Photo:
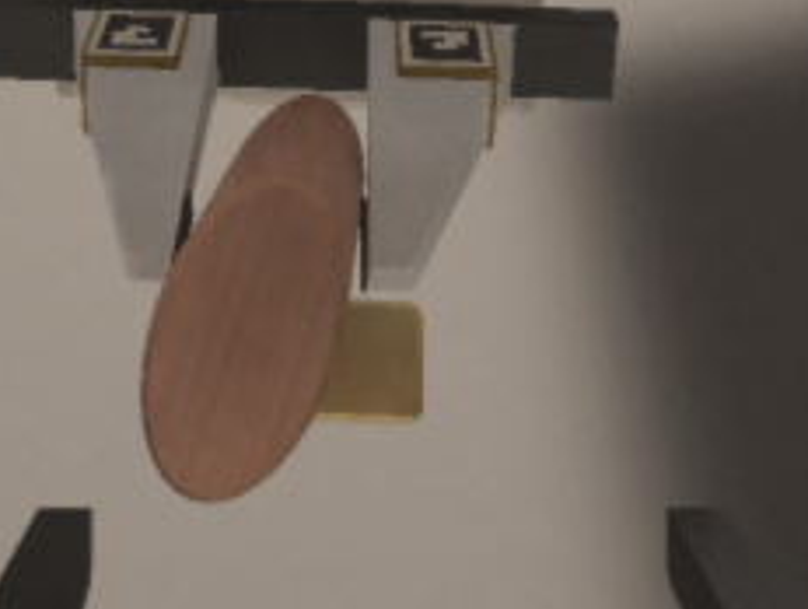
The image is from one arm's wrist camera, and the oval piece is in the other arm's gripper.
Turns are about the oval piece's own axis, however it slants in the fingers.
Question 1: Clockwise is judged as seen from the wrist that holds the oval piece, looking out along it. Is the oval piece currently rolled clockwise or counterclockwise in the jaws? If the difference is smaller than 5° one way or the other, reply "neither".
Counterclockwise
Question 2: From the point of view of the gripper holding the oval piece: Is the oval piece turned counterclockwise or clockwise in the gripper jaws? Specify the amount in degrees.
Counterclockwise, 17°
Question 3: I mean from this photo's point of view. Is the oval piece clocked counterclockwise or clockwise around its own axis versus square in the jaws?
Clockwise
